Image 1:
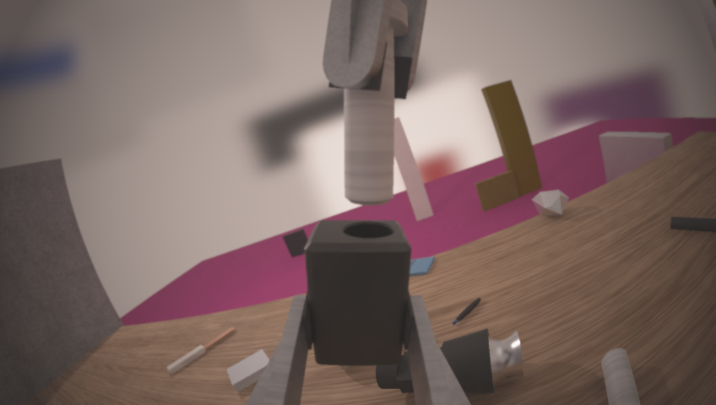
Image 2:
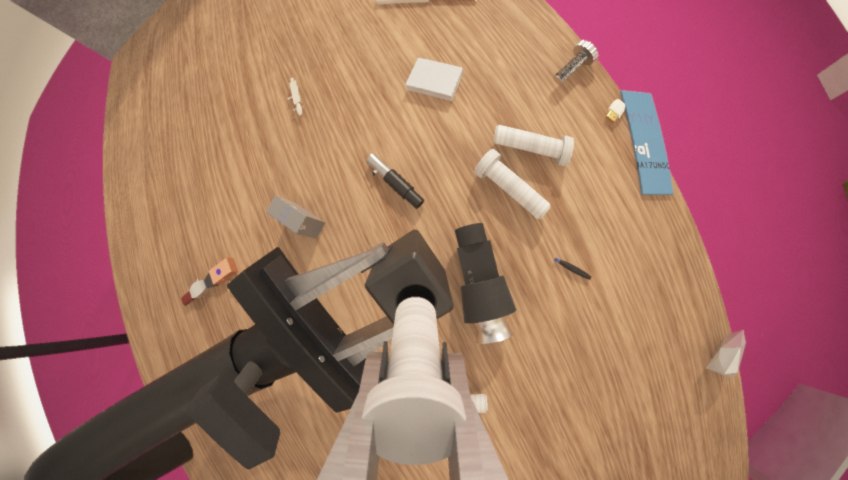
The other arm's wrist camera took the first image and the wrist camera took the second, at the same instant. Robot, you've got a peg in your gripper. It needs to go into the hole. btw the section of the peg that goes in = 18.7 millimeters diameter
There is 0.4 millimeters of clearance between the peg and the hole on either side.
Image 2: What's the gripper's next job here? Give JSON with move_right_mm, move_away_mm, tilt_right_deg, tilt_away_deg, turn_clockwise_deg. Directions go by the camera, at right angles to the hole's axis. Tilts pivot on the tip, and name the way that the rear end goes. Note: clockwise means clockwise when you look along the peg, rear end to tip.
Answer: {"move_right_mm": 0.0, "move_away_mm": 0.0, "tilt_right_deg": 0, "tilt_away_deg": 0, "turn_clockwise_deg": 0}
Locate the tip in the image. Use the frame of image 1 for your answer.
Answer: (368, 201)
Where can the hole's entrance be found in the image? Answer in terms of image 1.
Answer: (368, 229)
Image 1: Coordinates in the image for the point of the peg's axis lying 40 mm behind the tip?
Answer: (369, 95)
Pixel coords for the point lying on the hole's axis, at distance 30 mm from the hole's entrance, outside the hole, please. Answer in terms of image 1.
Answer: (369, 152)
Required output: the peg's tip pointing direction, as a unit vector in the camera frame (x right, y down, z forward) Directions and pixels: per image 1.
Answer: [0.00, 0.98, 0.22]
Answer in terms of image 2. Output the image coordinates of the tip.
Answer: (415, 313)
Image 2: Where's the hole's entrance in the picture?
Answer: (415, 303)
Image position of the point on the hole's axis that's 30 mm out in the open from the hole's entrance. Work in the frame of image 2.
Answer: (415, 333)
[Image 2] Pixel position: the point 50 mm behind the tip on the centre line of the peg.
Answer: (414, 378)
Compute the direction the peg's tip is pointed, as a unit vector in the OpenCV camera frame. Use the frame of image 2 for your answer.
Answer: [-0.02, -0.24, 0.97]
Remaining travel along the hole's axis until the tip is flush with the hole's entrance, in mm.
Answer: 11 mm
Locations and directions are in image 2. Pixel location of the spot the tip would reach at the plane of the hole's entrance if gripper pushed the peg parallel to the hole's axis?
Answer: (415, 303)
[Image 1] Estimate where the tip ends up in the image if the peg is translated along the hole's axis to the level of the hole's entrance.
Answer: (368, 229)
